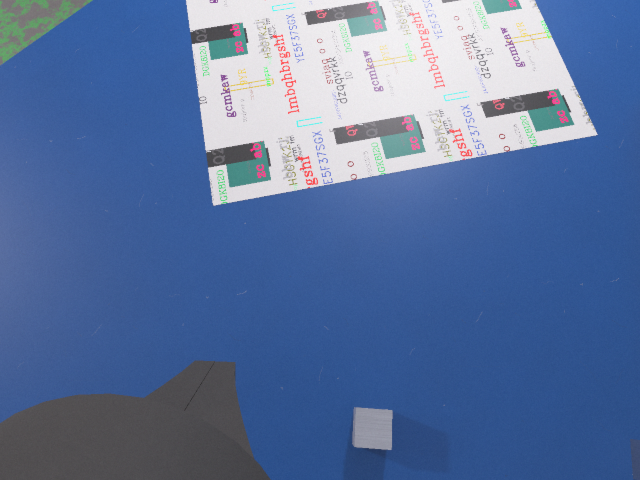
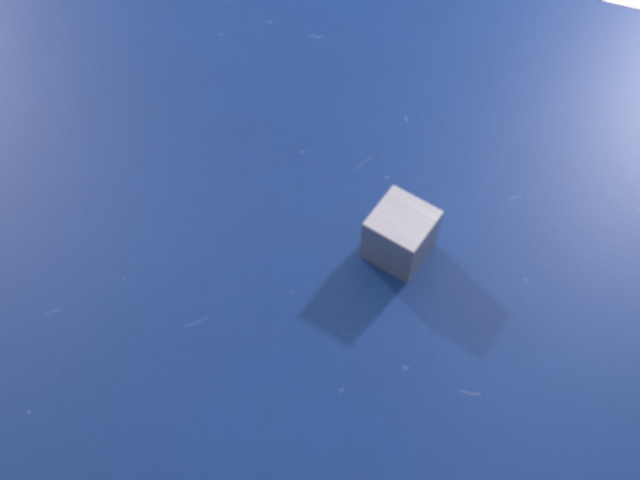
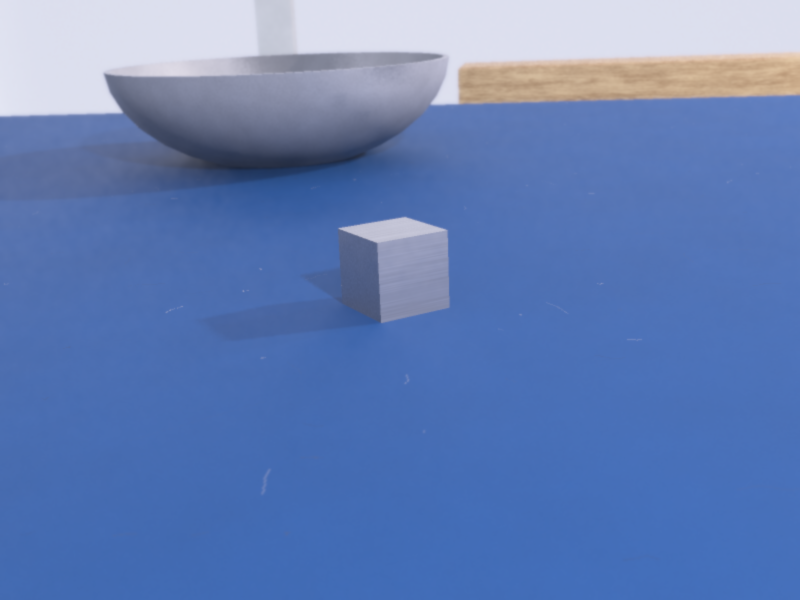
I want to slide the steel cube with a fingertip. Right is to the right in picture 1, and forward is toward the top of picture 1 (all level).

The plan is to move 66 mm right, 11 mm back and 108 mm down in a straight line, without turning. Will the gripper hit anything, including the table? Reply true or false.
false
